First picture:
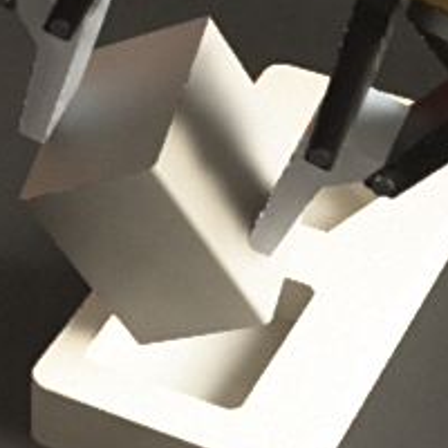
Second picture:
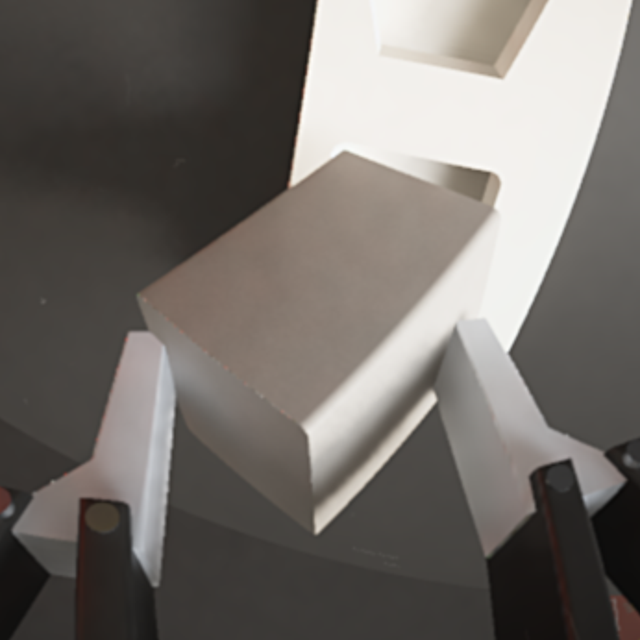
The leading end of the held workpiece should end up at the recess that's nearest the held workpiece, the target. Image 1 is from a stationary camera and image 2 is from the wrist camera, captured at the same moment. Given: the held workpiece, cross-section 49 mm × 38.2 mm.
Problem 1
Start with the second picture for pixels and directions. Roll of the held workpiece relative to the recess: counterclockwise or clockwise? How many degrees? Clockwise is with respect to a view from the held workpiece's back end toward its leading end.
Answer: counterclockwise, 7°

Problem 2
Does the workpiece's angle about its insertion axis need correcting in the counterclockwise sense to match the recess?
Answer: No.

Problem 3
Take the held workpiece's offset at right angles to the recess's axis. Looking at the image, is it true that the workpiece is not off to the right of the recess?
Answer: No

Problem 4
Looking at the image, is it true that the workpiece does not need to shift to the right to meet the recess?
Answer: Yes

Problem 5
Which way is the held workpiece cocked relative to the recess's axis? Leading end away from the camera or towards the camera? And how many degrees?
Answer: towards, 10°

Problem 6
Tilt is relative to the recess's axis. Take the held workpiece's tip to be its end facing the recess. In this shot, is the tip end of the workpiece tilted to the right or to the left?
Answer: It's tilted to the right.

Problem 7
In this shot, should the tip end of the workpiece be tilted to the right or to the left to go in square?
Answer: It should be tilted to the left.

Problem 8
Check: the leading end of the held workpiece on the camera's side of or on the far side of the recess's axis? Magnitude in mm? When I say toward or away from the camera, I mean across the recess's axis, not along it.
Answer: camera's side, 6.4 mm

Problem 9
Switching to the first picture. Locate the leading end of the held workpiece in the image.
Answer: [225, 260]

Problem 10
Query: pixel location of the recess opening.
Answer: [202, 322]

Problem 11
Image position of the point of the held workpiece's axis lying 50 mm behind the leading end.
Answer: [123, 119]

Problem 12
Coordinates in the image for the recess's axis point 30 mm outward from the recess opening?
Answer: [212, 228]

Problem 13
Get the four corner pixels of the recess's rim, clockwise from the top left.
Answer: [170, 238], [320, 287], [237, 414], [80, 357]

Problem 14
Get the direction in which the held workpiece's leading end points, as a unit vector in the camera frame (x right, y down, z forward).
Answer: [0.56, 0.58, 0.59]

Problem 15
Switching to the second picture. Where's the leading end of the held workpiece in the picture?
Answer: [408, 264]

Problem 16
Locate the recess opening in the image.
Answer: [396, 250]

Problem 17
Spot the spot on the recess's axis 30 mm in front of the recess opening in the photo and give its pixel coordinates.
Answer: [391, 327]

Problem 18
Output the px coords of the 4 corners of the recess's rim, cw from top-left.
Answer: [334, 139], [505, 173], [444, 339], [299, 310]

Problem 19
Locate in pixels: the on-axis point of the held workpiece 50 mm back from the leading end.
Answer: [248, 418]

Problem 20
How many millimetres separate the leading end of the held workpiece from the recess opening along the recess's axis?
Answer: 15.6 mm

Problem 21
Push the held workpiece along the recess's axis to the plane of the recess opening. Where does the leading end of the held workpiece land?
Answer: [409, 228]

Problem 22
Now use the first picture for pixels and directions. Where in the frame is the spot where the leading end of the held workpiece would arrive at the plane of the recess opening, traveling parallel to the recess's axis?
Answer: [220, 308]
